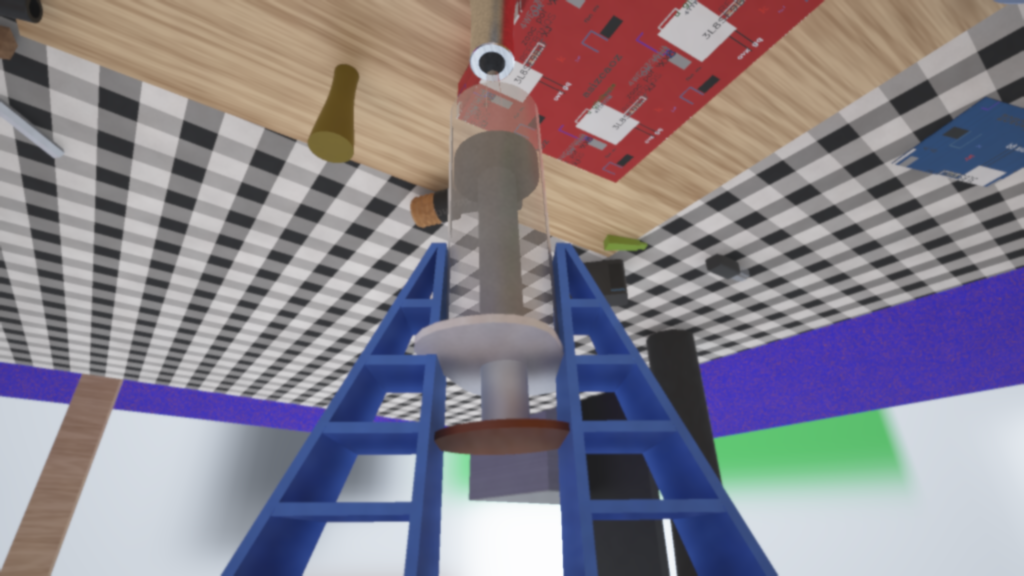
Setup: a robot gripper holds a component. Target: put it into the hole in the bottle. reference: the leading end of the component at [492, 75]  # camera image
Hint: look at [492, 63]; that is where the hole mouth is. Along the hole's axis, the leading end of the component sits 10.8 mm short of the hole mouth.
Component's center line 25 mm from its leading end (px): [495, 141]
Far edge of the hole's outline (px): [491, 75]
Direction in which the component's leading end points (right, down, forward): [-0.04, -0.89, 0.46]
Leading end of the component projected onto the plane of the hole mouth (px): [493, 50]
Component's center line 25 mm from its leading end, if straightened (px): [491, 140]

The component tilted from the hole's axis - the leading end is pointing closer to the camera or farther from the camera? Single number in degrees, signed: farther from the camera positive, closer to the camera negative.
0

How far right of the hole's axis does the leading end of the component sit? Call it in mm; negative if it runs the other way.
0.3

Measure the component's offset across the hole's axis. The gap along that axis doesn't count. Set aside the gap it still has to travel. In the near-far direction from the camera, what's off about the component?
It's too near the camera.

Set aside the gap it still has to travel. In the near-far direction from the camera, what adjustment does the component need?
Move it farther from the camera.
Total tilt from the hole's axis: 2 degrees
